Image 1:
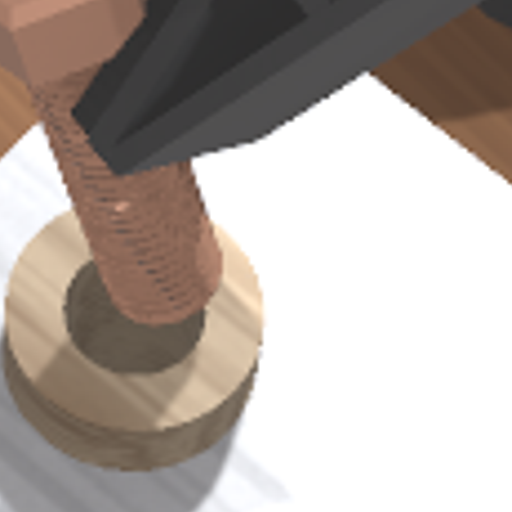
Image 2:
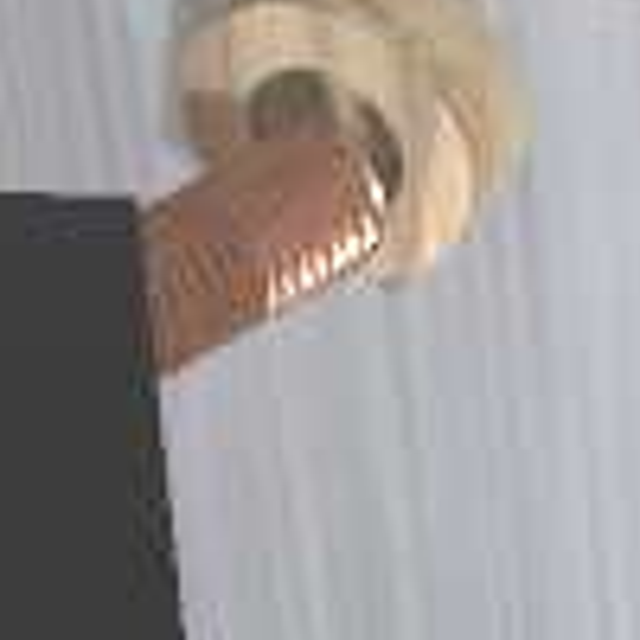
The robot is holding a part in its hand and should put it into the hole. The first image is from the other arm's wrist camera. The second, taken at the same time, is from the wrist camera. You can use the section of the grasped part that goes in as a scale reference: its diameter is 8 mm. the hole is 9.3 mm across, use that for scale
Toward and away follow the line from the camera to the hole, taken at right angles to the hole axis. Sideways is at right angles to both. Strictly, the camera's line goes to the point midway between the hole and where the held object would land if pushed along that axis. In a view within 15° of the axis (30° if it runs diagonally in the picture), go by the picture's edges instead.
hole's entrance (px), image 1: (134, 310)
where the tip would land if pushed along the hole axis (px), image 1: (161, 296)
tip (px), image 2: (326, 195)
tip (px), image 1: (164, 273)
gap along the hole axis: 3.3 mm
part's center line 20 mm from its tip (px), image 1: (105, 109)

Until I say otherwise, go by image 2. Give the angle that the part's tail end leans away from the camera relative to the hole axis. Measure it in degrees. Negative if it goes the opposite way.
-5

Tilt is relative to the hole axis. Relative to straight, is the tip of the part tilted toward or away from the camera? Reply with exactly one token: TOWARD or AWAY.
AWAY
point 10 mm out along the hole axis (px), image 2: (223, 252)
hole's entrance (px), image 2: (323, 144)
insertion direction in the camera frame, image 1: [-0.02, 0.47, 0.88]
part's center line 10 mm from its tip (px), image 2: (202, 265)

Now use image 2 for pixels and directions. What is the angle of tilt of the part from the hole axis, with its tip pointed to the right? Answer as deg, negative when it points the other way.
+13

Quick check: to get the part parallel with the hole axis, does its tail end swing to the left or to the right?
right
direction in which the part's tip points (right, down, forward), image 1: [0.21, 0.50, 0.84]
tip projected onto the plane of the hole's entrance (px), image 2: (358, 161)

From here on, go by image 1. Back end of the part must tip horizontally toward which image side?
Right

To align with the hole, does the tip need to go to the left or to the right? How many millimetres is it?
1.6 mm left

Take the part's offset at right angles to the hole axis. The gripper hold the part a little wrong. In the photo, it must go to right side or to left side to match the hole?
Left side
